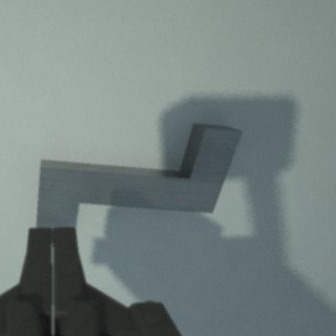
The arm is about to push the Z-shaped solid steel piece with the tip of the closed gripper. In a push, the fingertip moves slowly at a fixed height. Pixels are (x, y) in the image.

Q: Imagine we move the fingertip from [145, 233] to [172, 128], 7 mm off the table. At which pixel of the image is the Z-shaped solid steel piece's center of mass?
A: [127, 186]

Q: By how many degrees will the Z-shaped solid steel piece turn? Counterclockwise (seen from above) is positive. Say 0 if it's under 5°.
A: 42
